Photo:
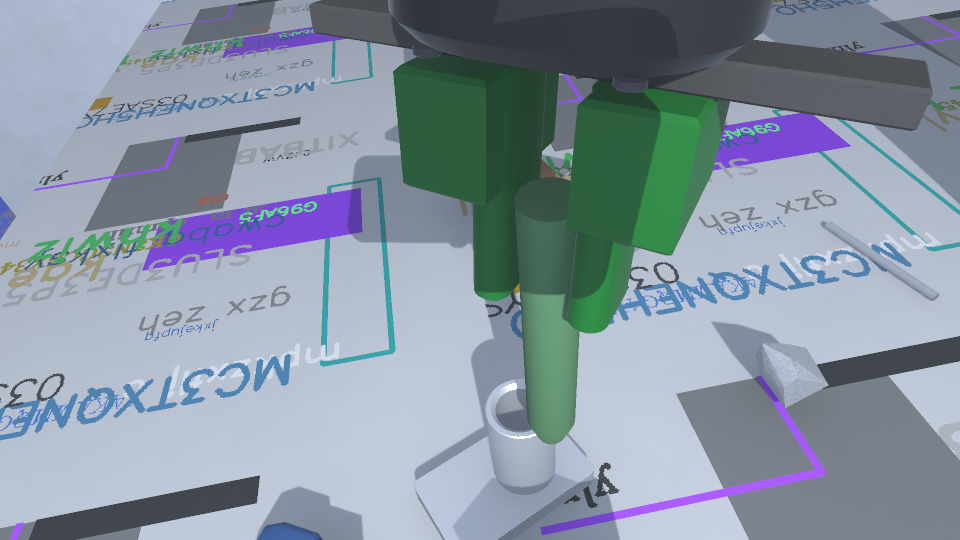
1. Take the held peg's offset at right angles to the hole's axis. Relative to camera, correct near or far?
Far
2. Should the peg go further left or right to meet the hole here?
left
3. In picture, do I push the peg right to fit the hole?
No
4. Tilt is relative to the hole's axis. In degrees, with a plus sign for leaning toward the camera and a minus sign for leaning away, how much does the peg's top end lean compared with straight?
+2°
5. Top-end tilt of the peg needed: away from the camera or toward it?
The top end needs tilting 2° away from the camera.
